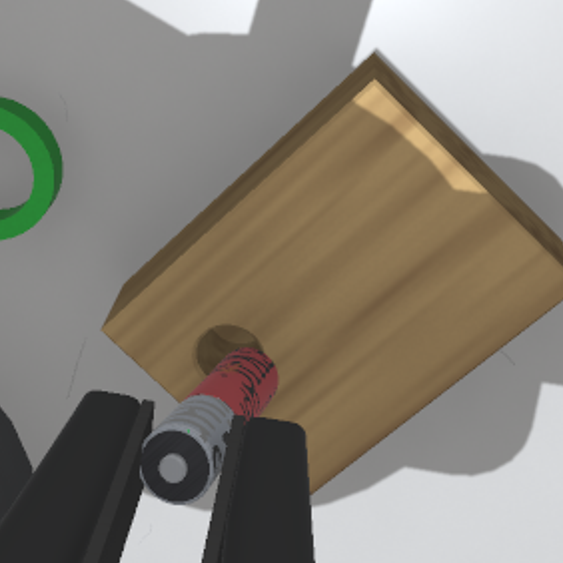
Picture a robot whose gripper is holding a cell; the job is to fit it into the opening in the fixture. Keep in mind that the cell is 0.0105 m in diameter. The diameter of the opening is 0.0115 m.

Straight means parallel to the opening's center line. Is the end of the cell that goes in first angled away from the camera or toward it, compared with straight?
away
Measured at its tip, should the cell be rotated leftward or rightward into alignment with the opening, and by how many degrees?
Leftward, 10°
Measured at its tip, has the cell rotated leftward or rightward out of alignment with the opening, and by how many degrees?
Rightward, 10°
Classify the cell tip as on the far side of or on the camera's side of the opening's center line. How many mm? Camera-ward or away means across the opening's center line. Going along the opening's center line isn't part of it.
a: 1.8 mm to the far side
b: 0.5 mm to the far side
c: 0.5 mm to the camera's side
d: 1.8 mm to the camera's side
a
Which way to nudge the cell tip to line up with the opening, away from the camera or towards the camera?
Towards
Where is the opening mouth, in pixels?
(228, 357)
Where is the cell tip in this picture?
(249, 377)
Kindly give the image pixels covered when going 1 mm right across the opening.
5.8
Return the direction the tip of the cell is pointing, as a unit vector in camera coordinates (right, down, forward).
[0.25, -0.02, 0.97]
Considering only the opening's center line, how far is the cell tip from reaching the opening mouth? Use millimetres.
1.5 mm
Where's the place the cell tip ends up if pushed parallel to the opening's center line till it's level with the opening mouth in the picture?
(250, 372)
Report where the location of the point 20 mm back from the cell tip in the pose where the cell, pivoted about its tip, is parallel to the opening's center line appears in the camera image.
(235, 445)
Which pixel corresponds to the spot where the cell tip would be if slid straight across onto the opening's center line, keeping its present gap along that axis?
(227, 362)
